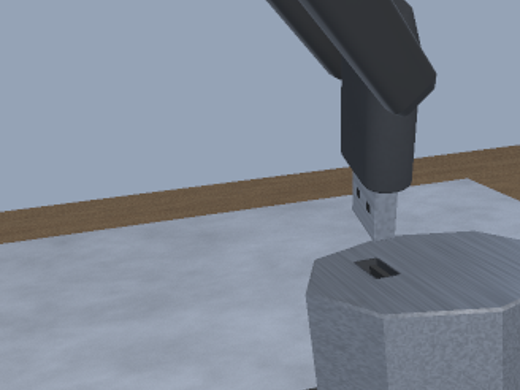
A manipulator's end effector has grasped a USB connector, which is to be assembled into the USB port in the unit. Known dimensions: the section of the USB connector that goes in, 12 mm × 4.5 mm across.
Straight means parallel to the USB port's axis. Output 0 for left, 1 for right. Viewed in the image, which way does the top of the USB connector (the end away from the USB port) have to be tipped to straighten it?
0
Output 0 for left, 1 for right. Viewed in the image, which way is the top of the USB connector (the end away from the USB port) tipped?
1
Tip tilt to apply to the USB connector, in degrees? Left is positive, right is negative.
-6°
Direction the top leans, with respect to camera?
Toward the camera.
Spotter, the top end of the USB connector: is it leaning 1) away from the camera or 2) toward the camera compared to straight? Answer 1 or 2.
2
